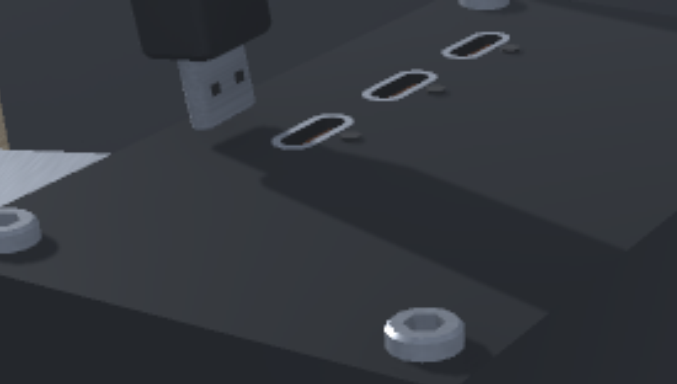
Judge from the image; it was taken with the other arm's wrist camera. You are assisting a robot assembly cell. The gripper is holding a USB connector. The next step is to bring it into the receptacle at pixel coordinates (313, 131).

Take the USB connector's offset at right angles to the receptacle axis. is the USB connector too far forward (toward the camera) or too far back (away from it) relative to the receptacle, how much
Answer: too far back, 1.4 mm

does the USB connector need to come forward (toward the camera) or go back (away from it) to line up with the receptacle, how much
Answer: forward, 1.4 mm

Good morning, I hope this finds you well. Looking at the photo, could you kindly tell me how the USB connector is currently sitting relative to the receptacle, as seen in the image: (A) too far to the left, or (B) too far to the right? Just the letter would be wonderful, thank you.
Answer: A

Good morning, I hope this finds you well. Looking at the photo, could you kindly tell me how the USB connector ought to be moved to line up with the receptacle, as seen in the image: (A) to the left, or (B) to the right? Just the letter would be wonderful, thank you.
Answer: B

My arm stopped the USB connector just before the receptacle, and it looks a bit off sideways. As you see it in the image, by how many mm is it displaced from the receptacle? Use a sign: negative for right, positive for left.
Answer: +8.2 mm

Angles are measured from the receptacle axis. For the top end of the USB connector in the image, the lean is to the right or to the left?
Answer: left
